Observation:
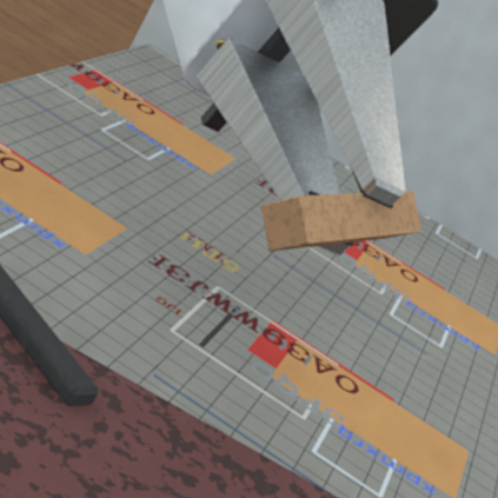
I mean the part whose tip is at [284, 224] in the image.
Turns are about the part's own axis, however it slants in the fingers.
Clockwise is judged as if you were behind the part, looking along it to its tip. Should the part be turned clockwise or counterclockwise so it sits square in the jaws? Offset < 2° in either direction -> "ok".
Clockwise

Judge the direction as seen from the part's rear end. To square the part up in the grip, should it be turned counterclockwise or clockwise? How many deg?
Clockwise, 29°
